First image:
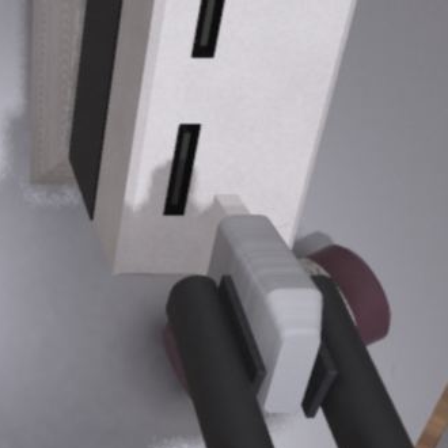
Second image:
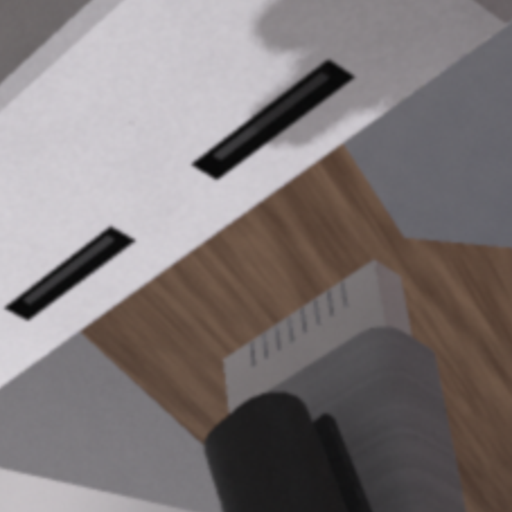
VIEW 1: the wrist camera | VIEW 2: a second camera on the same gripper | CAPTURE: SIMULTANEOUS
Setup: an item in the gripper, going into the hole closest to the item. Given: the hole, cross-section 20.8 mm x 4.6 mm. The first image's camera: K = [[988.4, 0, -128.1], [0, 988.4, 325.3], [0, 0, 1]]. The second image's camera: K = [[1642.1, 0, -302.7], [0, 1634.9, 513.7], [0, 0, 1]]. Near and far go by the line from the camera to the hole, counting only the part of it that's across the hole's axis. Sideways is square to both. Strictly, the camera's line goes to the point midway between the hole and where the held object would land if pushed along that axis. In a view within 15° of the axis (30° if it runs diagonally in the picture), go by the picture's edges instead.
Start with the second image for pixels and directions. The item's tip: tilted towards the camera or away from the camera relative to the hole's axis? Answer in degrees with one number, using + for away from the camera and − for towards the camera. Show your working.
Tip at [308, 318]
10 mm back along its center line: [318, 389]
If it were straight, that would be at [318, 392]
The difference has a component of 2.1 px towards the camera
At about 5.73 px/mm, that's 2.1 / 5.73 = 0.4 mm
Its back end leans asin(0.4 / 10) = 2° that way, so its tip points away from the camera
Final answer: +2
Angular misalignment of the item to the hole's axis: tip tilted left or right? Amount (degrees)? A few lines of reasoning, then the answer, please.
Tip at [308, 318]
10 mm back along its center line: [318, 389]
If it were straight, that would be at [318, 392]
The difference has a component of 0.4 px right
At about 10.34 px/mm, that's 0.4 / 10.34 = 0.0 mm
Its back end leans asin(0.0 / 10) = 0° that way
Final answer: 0 degrees
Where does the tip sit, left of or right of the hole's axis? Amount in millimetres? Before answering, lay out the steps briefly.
Tip at [308, 318], hole at [270, 122]
Gap along the axis ≈ 30.0 mm
Pushed straight in, it lands at [281, 120]
Its miss has a component of 11.7 px right
Scale that way ≈ 9.16 px/mm
Offset = 11.7 / 9.16 = 1.3 mm
Final answer: 1.3 mm right
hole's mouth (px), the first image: [181, 170]
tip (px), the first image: [214, 242]
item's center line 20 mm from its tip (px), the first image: [248, 302]
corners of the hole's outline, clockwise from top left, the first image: [178, 123], [201, 123], [184, 215], [162, 215]
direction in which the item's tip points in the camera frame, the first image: [0.00, -0.56, 0.83]
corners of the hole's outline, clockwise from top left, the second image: [189, 164], [328, 58], [356, 77], [216, 181]
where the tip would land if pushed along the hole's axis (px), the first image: [176, 175]
